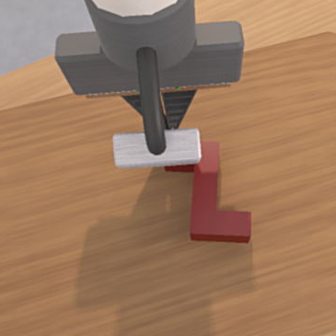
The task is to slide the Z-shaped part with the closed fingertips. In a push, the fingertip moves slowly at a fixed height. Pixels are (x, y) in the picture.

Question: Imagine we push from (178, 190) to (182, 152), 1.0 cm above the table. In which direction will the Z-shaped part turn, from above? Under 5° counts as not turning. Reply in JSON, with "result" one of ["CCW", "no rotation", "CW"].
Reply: {"result": "CW"}
